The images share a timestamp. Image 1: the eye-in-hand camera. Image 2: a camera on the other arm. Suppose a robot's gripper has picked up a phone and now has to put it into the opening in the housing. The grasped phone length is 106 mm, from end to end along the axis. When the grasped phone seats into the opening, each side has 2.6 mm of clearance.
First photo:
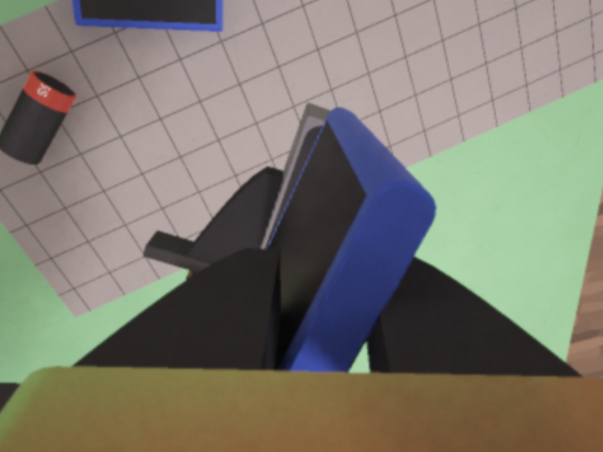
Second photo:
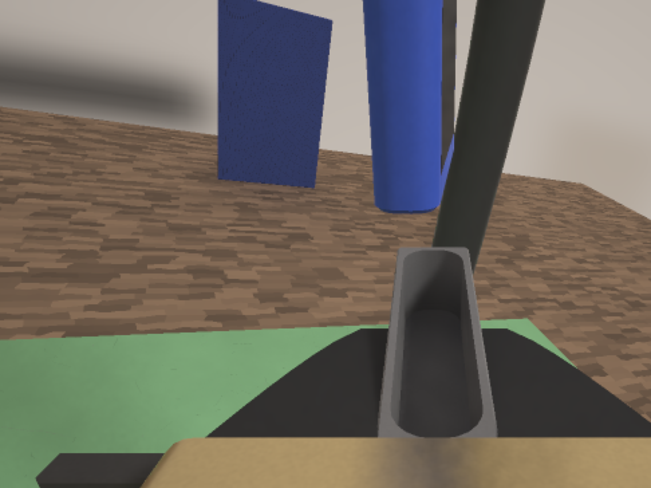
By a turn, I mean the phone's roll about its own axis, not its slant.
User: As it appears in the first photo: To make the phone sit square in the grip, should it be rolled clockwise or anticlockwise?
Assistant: anticlockwise
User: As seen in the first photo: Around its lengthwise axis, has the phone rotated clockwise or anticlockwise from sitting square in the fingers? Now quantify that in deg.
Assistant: 24.0° clockwise
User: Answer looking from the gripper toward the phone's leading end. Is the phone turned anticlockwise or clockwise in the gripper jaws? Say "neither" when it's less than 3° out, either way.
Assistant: clockwise
